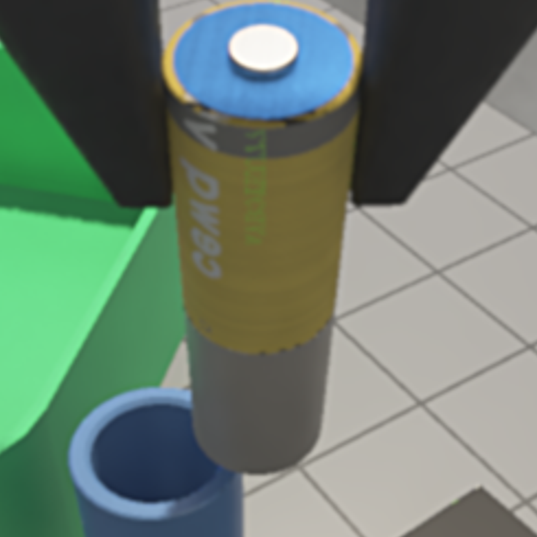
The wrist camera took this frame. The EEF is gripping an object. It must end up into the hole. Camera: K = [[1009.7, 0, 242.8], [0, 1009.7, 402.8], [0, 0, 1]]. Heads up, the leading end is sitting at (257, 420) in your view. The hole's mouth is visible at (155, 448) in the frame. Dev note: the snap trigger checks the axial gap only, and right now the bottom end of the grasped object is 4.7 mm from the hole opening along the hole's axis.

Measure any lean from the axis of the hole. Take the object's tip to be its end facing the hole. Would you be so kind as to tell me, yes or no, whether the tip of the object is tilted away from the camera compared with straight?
Yes
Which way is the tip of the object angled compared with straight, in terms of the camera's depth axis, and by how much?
Away from the camera, 10°
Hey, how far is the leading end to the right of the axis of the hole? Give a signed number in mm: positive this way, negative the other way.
16.8
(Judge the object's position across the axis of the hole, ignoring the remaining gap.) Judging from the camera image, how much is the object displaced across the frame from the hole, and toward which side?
16.8 mm toward the right
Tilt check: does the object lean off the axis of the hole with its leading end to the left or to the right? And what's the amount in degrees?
0°
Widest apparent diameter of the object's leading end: 129 px
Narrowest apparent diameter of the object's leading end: 108 px
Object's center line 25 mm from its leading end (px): (259, 324)
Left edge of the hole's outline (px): (89, 452)
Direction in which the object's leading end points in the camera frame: [0.00, 0.56, 0.83]
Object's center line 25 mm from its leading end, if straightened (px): (257, 303)
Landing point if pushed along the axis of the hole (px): (257, 439)
